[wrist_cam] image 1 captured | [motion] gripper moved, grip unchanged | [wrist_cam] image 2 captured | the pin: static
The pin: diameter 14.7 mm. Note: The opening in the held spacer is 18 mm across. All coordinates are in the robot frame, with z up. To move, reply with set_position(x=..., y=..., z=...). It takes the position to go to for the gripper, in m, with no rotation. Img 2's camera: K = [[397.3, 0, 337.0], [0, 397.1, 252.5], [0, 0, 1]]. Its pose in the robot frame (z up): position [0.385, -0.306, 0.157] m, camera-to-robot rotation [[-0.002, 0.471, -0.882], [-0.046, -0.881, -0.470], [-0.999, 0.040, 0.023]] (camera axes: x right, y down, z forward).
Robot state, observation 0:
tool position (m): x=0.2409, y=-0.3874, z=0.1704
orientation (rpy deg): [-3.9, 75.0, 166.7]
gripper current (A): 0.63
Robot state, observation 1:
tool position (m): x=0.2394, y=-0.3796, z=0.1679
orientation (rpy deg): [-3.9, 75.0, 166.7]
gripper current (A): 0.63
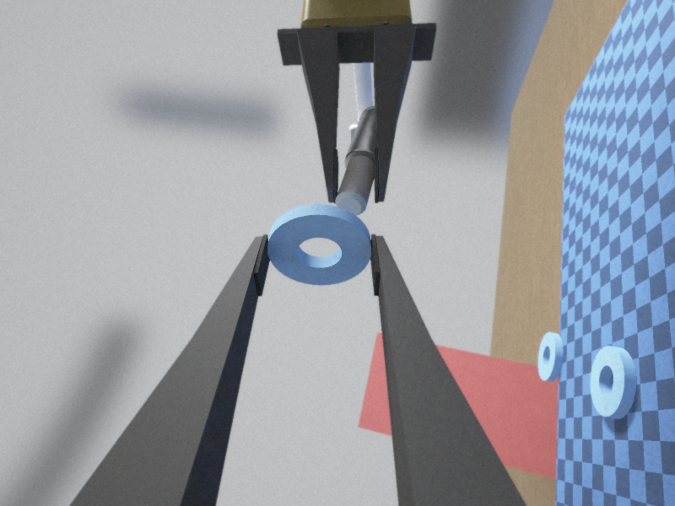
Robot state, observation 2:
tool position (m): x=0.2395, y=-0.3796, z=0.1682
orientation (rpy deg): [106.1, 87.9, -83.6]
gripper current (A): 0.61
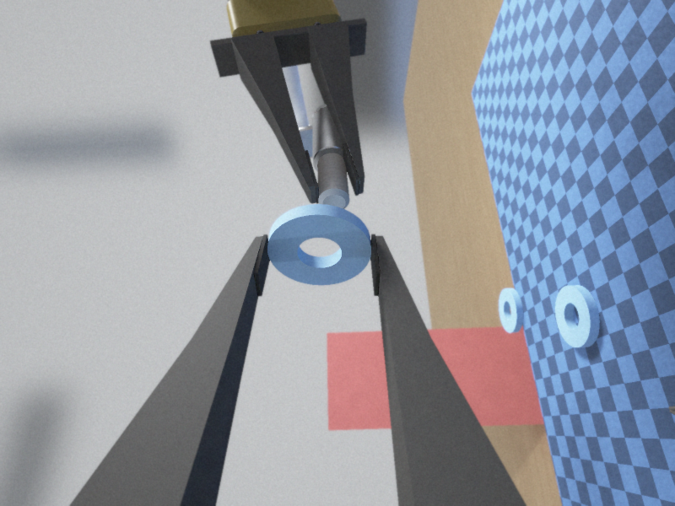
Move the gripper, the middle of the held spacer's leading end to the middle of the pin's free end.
set_position(x=0.2129, y=-0.3730, z=0.1622)

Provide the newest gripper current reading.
0.61 A

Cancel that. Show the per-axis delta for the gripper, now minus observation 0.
x=-0.0014, y=0.0078, z=-0.0022
